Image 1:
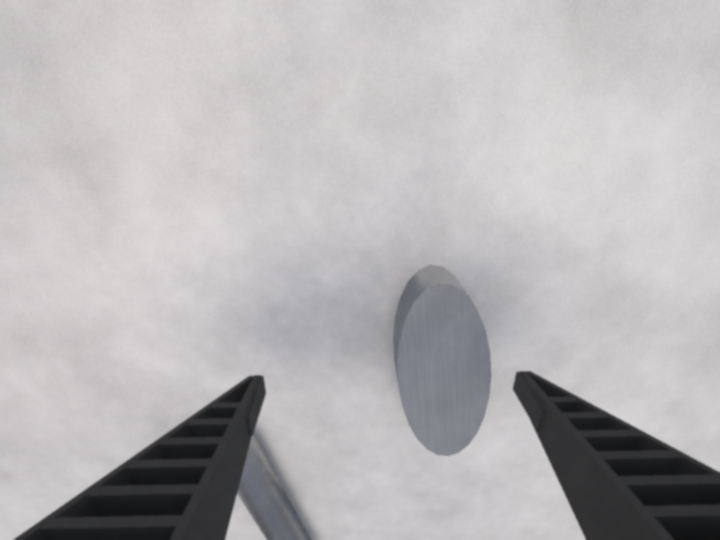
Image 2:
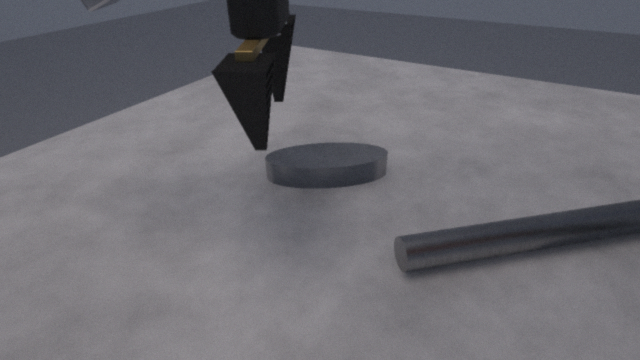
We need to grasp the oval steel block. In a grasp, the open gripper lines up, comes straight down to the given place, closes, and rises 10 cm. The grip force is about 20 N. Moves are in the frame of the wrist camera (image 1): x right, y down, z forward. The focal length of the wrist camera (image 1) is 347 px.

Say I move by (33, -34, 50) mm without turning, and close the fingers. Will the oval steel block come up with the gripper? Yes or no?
No

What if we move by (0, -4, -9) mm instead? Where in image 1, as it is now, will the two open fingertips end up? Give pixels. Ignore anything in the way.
(256, 381) and (527, 377)

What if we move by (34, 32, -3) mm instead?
(373, 492) and (629, 487)

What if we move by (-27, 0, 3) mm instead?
(184, 381) and (427, 377)

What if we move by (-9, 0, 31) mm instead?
(264, 359) and (459, 356)

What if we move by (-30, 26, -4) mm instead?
(163, 474) and (423, 469)

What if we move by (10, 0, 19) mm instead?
(307, 367) and (519, 363)
